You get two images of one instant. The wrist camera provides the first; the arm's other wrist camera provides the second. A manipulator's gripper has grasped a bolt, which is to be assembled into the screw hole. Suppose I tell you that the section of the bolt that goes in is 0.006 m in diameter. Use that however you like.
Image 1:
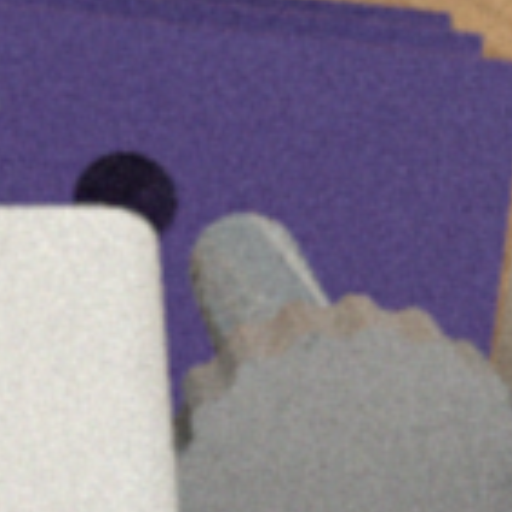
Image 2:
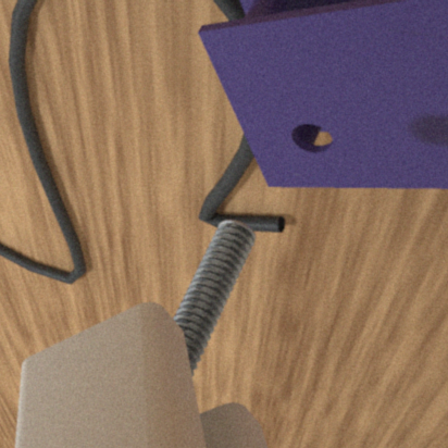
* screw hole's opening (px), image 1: (124, 202)
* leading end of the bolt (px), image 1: (244, 266)
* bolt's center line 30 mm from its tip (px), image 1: (319, 429)
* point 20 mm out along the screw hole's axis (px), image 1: (144, 274)
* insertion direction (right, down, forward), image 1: [0.04, -0.09, 1.00]
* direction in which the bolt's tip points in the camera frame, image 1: [0.04, -0.09, 1.00]
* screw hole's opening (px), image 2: (311, 138)
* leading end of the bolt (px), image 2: (237, 231)
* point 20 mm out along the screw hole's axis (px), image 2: (270, 230)
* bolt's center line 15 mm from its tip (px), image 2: (199, 311)
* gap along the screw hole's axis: 24.3 mm
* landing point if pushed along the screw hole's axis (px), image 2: (291, 118)
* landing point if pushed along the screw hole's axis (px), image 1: (203, 179)

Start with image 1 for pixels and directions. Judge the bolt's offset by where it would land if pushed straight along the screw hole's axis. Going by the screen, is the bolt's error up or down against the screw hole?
The error is up on the screen.

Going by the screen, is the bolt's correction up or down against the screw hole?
The correction is down on the screen.
